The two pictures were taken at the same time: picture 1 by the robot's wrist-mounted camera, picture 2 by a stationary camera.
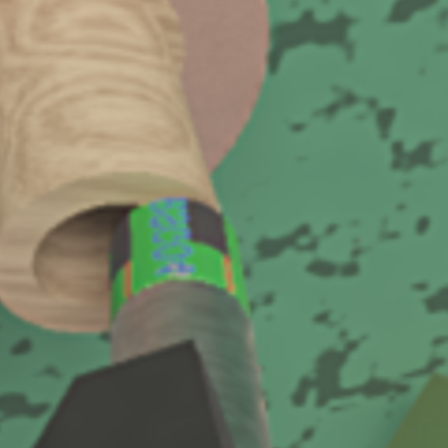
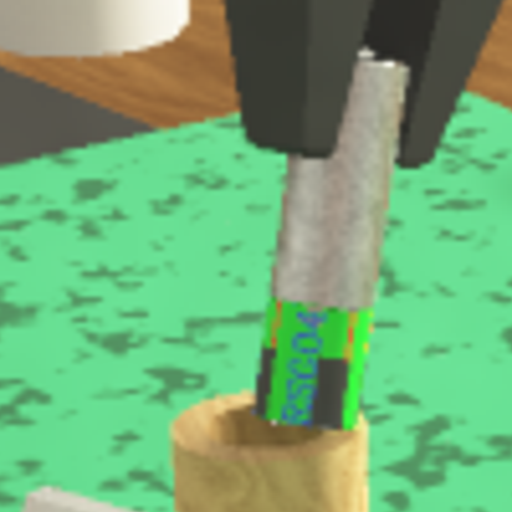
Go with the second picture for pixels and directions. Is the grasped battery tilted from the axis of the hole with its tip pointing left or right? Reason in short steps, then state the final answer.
Tip at (304, 422)
30 mm back along its center line: (335, 203)
If it were straight, that would be at (294, 213)
The difference has a component of 41.7 px right
At about 7.51 px/mm, that's 41.7 / 7.51 = 5.6 mm
Its tail end leans asin(5.6 / 30) = 11° that way, so its tip points left
Answer: left
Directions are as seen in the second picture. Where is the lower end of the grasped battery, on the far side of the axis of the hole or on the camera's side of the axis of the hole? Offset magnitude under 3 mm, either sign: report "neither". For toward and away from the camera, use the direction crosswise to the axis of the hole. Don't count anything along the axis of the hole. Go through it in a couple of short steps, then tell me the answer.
The second picture: tip at (304, 422), hole at (267, 425)
The first picture: tip at (174, 252), hole at (108, 256)
Let g be the gap along the axis, d the offset away from the second picture's camera, and s the offset to the right in the second picture
s ≈ 4.9 mm
In the second picture it looks 0.2 mm out along the axis: 0.93 g + 0.37 d = 0.2
In the first picture it looks 7.1 mm across the axis (right is positive): -0.8 d + 0.6 s = 7.1
Solving: g = 2.3 mm, d = -5.2 mm
Answer: camera's side
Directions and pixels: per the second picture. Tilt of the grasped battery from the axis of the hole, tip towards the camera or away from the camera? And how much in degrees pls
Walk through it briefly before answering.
If it were straight, the grasped battery would be seen about 68° from end-on
It's seen about 85° from end-on
Its tail end leans 85 - 68 = 17° away from the camera, so its tip points towards the camera
Answer: towards, 17°
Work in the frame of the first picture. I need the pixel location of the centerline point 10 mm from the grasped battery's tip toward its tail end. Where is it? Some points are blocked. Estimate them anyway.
(178, 302)
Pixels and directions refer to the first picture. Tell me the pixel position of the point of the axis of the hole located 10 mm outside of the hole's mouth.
(124, 325)
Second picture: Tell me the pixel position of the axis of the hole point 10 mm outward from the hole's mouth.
(264, 357)
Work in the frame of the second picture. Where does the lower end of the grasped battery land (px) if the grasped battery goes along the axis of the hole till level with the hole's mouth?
(304, 437)
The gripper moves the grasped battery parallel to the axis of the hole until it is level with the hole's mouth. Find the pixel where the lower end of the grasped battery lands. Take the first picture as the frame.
(170, 237)
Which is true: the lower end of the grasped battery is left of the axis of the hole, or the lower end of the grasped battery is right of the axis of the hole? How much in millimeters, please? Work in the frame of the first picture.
right, 7.1 mm
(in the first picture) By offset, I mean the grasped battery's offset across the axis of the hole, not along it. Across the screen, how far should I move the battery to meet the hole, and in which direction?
7.1 mm to the left
